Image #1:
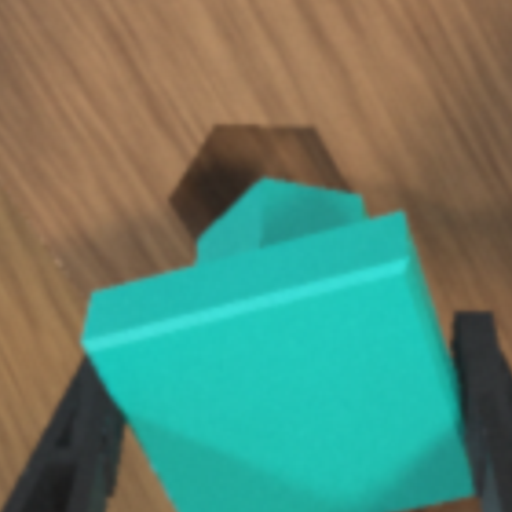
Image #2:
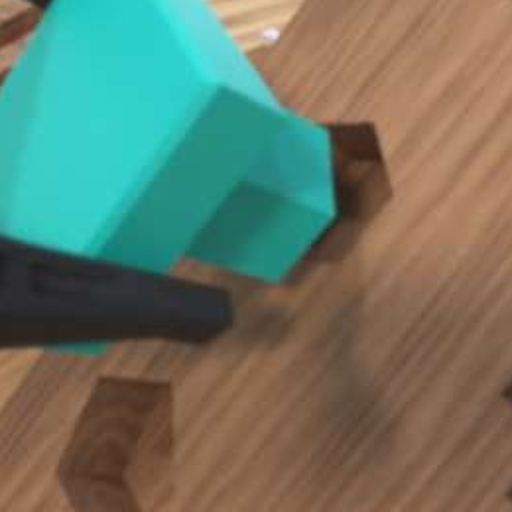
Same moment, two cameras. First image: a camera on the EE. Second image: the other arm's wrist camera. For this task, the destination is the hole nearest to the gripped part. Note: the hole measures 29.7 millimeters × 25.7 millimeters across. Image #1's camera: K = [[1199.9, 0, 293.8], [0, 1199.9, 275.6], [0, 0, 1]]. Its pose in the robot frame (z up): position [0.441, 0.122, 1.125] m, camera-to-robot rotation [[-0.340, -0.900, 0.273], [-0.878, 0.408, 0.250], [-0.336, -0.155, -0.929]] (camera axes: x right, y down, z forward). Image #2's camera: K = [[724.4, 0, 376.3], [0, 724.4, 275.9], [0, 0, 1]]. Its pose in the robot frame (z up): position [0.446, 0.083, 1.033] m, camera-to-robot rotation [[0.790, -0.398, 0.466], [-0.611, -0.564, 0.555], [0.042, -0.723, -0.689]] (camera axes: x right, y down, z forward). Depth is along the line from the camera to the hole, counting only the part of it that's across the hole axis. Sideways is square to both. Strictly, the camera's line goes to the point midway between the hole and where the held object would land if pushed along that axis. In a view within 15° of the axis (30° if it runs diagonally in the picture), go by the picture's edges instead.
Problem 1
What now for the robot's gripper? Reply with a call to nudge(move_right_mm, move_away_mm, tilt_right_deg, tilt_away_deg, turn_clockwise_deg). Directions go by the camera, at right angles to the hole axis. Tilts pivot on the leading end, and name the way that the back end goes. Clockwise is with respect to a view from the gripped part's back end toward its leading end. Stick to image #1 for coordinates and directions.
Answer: nudge(-5.2, -2.6, -2, -8, -11)
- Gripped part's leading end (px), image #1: [294, 255]
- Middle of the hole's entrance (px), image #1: [263, 203]
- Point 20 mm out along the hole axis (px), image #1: [256, 265]
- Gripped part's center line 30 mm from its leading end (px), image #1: [294, 395]
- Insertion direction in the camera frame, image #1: [0.03, -0.48, 0.88]
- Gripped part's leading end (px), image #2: [273, 198]
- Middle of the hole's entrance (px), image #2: [321, 190]
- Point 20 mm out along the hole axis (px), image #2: [247, 141]
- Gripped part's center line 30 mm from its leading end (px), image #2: [105, 133]
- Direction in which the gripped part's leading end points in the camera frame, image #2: [0.60, 0.19, 0.77]
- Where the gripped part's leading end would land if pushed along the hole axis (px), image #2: [313, 222]
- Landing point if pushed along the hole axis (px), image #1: [295, 221]
